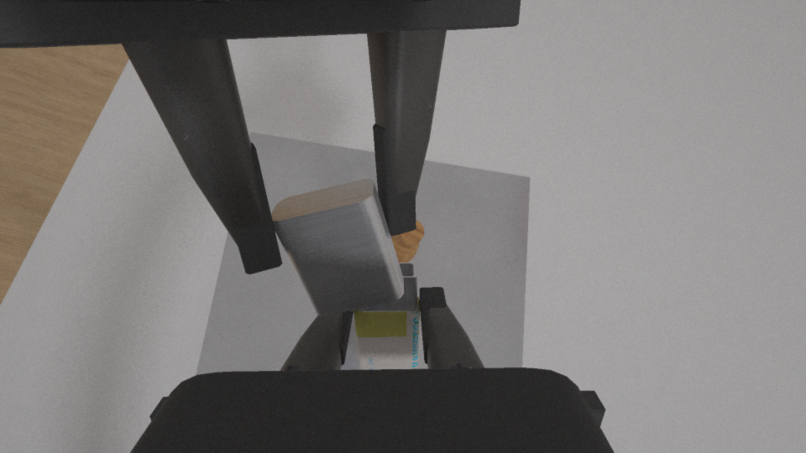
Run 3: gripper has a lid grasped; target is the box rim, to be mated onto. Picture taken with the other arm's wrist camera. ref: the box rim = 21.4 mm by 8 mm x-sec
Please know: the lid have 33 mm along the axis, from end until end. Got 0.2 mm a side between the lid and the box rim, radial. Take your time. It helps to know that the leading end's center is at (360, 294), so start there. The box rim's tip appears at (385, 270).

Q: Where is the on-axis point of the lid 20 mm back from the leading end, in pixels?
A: (338, 239)

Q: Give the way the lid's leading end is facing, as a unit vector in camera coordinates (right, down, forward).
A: [0.23, 0.83, 0.50]

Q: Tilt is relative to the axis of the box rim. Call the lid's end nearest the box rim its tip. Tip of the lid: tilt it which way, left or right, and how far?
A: 13.2° to the left

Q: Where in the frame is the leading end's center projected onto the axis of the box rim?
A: (385, 261)

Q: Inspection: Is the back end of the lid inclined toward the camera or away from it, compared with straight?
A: The back end is inclined 1.7° away from the camera.

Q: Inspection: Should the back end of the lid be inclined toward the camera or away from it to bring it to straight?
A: The back end should be inclined 1.7° toward the camera.

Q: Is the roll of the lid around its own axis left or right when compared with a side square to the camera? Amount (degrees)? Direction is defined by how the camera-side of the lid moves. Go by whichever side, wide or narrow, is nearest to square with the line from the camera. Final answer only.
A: 18.0 degrees left

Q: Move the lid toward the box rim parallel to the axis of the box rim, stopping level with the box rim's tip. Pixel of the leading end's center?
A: (360, 302)

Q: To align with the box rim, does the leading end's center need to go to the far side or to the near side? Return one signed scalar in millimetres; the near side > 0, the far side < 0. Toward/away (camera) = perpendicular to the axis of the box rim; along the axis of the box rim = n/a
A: -15

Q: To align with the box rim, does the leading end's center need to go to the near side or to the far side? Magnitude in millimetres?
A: 15 mm to the far side

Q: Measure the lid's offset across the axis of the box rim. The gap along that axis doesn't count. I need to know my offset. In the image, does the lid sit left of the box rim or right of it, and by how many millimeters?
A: Left of it, 9 mm

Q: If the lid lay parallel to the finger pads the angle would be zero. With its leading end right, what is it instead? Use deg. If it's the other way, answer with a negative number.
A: +11.6

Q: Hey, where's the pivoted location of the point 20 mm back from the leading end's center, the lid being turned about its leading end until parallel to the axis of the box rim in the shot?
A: (355, 237)

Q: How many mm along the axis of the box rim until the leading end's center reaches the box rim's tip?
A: 4 mm

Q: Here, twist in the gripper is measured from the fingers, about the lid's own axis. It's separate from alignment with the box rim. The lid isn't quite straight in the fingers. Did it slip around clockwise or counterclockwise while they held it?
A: It slipped around clockwise, 25.0 degrees.

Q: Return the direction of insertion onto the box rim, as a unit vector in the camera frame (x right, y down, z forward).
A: [0.00, 0.85, 0.52]

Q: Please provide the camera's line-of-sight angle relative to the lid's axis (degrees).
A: 51.9

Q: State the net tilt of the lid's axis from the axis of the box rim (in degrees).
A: 13.3
